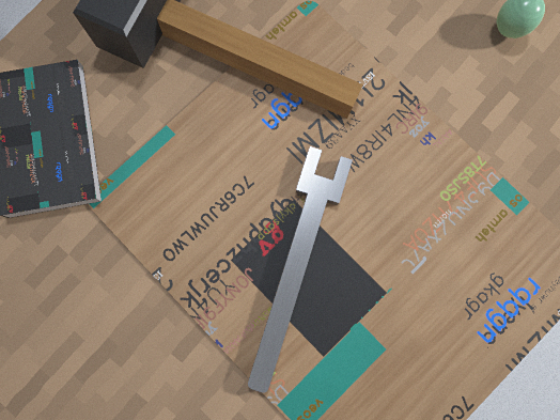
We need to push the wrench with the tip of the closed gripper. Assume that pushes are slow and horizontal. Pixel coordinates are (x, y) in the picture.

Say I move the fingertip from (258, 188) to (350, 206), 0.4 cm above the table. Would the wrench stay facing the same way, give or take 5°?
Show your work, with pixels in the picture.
In the picture, it goes mostly right.
The center of mass is at (298, 257).
The push's line passes above the center of mass.
Pushing right, above the center of mass, turns it clockwise.
Answer: No.
